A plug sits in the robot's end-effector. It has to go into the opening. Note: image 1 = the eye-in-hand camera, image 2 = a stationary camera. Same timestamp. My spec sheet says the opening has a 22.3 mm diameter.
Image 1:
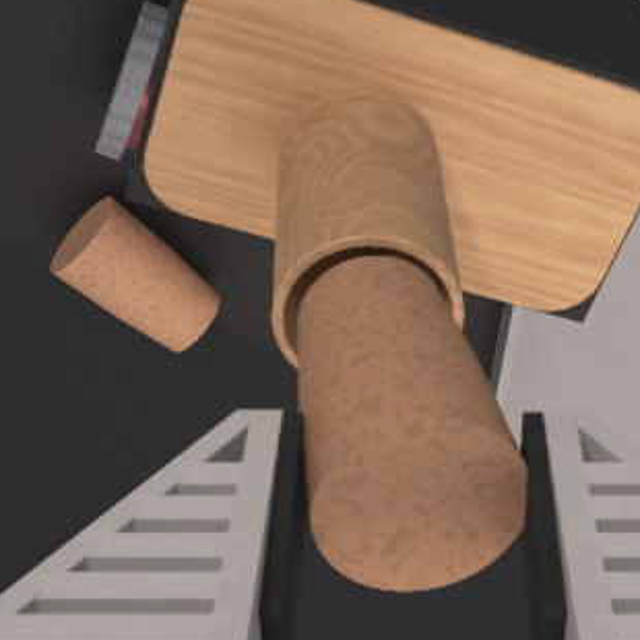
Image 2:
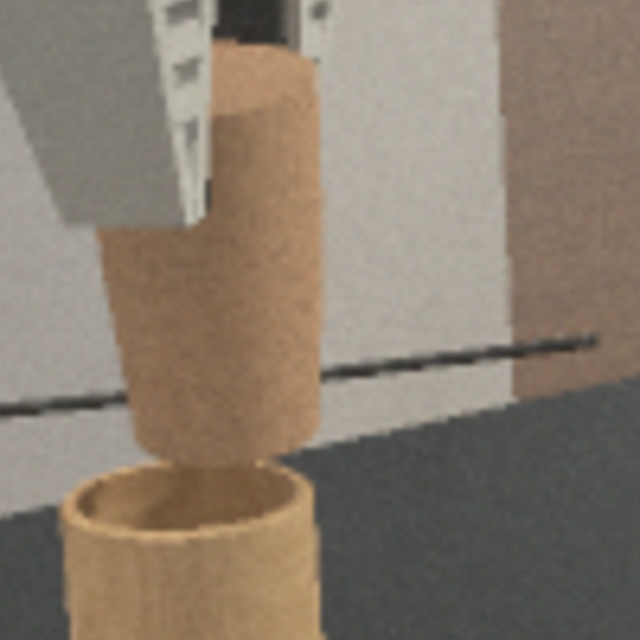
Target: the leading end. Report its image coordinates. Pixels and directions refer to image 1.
(370, 319)
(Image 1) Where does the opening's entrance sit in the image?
(368, 319)
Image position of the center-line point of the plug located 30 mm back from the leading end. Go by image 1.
(412, 472)
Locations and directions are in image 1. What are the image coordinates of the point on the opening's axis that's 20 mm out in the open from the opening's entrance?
(374, 414)
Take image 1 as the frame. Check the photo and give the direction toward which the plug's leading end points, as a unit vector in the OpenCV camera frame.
[-0.17, -0.55, 0.81]
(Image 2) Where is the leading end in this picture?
(227, 429)
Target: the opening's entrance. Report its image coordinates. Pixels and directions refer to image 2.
(186, 495)
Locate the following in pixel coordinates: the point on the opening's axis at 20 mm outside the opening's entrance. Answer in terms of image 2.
(172, 300)
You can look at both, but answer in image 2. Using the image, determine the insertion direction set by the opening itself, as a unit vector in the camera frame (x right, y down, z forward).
[0.06, 0.95, 0.29]
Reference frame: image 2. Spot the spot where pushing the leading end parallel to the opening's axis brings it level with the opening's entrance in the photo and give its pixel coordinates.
(231, 497)
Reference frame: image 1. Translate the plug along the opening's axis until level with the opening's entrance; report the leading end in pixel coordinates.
(368, 288)
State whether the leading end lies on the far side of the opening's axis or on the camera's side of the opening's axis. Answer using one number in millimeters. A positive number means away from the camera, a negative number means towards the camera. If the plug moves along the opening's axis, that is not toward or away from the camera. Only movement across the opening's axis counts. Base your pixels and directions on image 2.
-1.7
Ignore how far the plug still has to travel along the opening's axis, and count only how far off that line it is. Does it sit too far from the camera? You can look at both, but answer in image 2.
No.
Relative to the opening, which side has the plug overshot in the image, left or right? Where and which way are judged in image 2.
Right
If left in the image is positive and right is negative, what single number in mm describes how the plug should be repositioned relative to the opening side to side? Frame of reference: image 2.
+4.5 mm
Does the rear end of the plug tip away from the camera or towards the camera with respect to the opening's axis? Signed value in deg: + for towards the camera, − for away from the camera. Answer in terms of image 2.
6
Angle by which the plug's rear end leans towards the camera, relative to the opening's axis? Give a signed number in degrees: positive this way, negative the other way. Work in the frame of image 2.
6
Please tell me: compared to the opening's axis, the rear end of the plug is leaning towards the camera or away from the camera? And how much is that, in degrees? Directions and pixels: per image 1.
Towards, 1°
